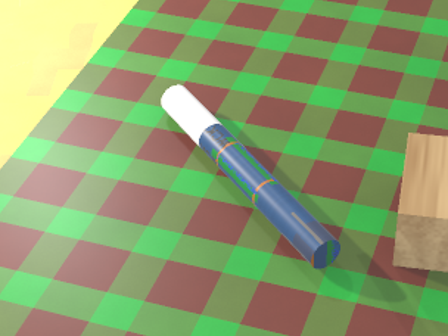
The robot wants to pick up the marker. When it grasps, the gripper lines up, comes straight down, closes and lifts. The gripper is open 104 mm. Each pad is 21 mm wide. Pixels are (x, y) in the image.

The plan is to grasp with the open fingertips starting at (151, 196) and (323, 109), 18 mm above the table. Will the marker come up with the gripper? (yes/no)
no
